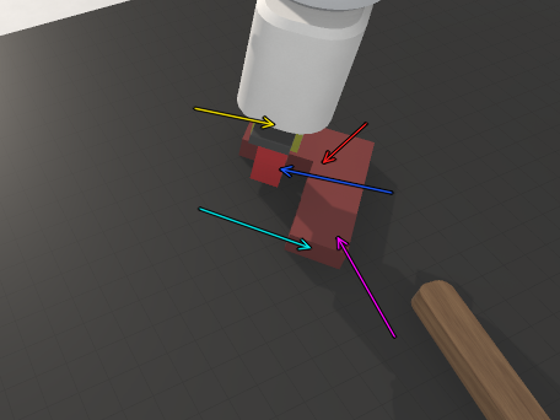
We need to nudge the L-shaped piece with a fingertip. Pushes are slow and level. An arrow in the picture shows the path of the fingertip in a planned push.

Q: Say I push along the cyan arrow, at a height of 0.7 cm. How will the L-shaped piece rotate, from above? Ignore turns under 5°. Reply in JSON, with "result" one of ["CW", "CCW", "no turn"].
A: {"result": "CCW"}
